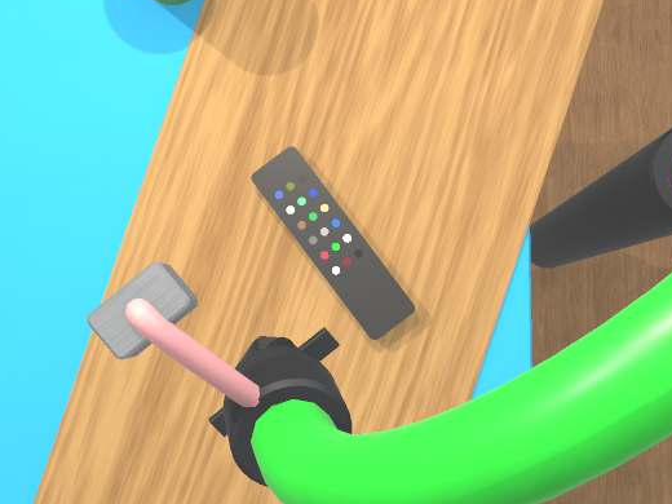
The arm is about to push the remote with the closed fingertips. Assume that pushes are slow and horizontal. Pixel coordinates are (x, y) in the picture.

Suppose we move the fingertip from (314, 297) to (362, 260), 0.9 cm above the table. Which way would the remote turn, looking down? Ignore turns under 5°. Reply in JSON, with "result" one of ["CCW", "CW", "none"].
{"result": "CCW"}
